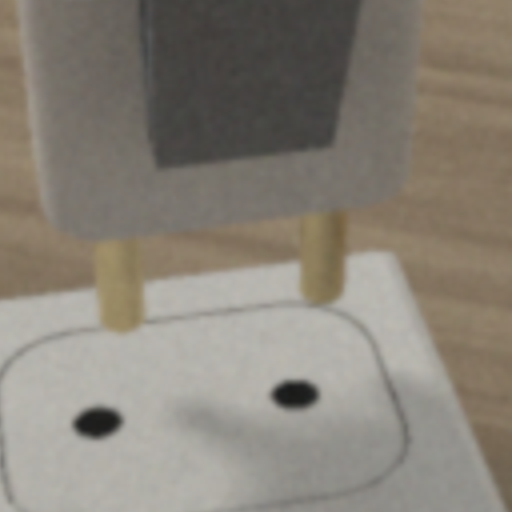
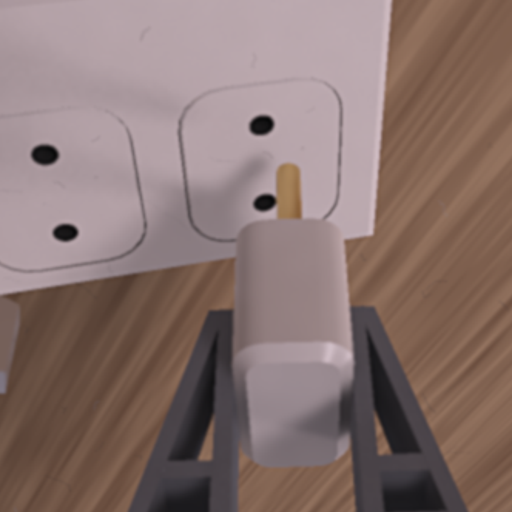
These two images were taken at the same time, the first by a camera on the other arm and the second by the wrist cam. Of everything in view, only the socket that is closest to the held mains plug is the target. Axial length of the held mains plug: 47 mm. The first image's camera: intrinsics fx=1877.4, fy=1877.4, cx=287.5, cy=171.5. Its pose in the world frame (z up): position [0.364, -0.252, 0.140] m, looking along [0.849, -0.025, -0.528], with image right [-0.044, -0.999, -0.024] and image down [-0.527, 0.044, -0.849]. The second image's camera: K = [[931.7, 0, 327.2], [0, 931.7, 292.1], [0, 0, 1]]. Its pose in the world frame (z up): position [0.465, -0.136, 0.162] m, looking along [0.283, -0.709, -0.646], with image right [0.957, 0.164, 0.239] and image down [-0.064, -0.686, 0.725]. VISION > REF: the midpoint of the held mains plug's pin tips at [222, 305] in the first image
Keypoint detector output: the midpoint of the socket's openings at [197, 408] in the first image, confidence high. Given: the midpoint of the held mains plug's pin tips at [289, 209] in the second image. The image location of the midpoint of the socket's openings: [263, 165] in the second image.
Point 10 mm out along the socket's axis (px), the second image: [274, 200]
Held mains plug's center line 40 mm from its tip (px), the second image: [293, 382]

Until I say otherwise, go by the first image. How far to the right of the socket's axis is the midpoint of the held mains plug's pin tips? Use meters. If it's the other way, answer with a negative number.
0.003

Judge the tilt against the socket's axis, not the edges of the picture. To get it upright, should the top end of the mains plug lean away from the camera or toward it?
away

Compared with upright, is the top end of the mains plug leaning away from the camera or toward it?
toward
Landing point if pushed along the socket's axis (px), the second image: [278, 176]
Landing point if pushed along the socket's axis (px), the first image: [227, 384]
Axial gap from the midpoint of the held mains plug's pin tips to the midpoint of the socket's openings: 0.009 m
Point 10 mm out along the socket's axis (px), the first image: [192, 323]

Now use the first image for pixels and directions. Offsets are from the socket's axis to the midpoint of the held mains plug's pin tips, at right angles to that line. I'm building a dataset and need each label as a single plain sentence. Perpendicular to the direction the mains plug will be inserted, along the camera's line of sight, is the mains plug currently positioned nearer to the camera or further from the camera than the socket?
It is positioned further from the camera.
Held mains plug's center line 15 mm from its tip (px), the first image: [221, 190]

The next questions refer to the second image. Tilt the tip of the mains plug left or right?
Left
